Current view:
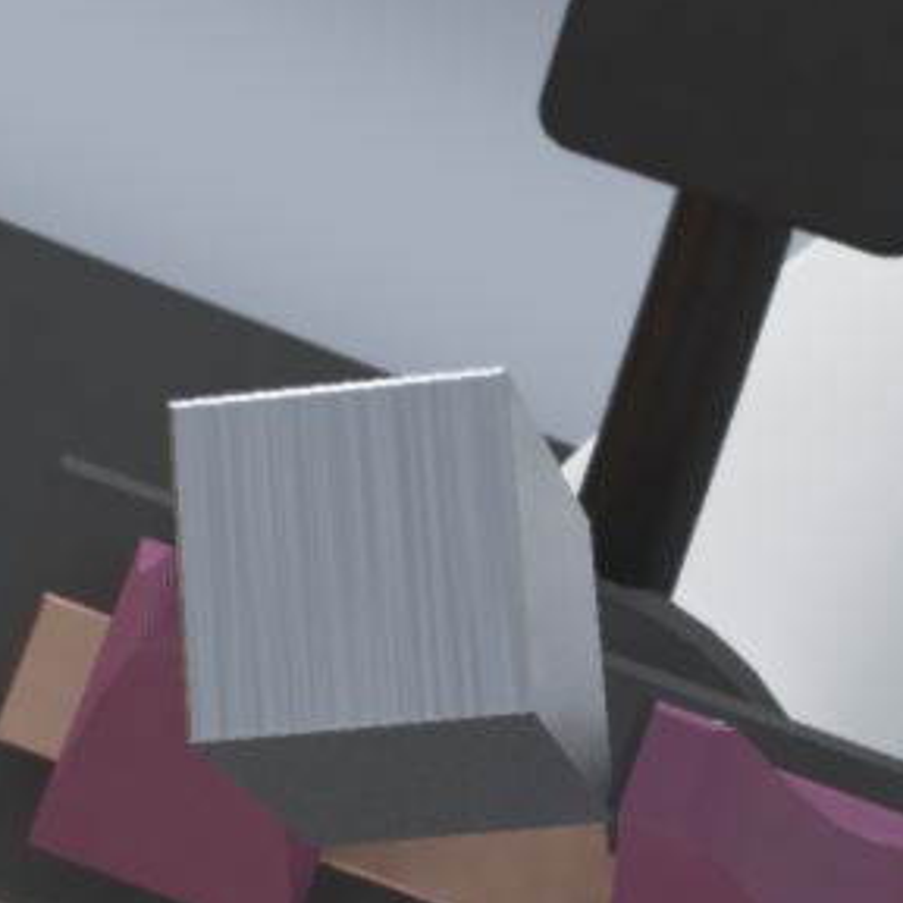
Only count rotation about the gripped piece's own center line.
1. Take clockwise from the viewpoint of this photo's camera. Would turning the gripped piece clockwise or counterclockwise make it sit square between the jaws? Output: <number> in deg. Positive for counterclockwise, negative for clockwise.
-24.5

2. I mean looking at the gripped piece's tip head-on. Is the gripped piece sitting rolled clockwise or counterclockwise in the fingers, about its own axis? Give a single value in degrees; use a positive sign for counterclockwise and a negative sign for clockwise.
24.5

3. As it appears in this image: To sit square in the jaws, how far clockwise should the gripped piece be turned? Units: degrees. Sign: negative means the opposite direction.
24.5

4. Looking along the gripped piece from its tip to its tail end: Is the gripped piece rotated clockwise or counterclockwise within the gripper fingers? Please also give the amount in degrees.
counterclockwise, 24.5 degrees
